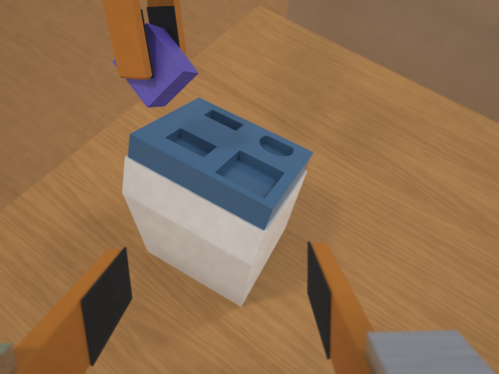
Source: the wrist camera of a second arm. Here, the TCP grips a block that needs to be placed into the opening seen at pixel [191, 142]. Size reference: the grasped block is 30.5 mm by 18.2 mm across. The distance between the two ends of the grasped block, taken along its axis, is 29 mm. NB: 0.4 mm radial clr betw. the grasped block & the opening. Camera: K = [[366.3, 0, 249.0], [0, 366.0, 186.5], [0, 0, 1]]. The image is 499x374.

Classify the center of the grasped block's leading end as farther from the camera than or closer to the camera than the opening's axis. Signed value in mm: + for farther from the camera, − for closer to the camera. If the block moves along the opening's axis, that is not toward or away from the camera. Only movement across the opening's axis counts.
-22.1
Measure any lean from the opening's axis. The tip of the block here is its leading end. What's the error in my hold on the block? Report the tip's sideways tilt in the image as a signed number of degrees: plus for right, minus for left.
-32.7°
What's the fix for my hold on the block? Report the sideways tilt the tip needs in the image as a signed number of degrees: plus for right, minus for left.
32.7°
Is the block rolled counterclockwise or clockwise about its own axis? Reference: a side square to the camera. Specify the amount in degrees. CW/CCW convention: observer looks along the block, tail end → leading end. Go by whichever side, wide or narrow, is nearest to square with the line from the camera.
23.6° clockwise
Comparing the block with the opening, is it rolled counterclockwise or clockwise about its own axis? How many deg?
2.8° clockwise
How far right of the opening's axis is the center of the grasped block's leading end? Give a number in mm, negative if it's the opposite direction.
-35.9
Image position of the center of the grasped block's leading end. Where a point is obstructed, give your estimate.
(139, 85)
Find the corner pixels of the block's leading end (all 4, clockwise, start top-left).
(112, 61), (132, 64), (164, 106), (147, 107)
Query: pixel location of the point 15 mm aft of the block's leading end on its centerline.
(157, 66)
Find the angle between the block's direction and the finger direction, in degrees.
51.1
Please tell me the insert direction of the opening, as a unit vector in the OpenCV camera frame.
[-0.26, 0.76, 0.60]
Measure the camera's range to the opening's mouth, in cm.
26.0 cm
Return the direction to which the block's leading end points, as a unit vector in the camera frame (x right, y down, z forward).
[-0.74, 0.56, 0.38]
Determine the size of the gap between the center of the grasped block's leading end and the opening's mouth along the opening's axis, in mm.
44.9
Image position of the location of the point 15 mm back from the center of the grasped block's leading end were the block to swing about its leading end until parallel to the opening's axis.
(141, 59)
